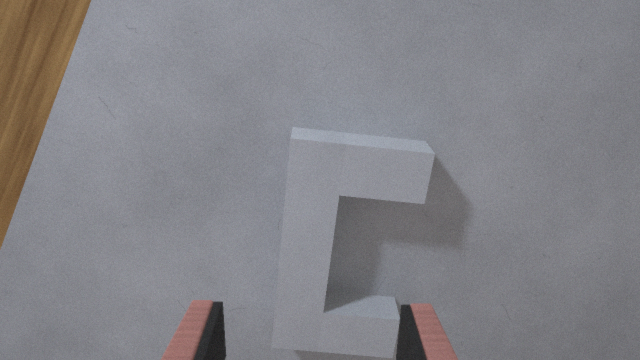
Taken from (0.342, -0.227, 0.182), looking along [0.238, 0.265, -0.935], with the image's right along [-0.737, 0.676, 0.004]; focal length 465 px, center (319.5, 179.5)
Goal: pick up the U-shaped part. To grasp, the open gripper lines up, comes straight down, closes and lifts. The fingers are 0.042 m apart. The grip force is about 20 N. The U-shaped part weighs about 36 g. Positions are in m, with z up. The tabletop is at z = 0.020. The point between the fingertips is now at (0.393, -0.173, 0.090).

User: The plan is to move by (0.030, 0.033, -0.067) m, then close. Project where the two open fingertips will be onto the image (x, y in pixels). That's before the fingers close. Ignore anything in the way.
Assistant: (262, 310) and (364, 312)

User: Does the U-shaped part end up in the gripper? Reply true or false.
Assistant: false

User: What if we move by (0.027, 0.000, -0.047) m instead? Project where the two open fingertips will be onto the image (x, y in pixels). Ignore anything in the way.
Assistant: (196, 283) and (316, 285)

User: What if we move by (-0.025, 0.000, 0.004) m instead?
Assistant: (298, 277) and (486, 280)
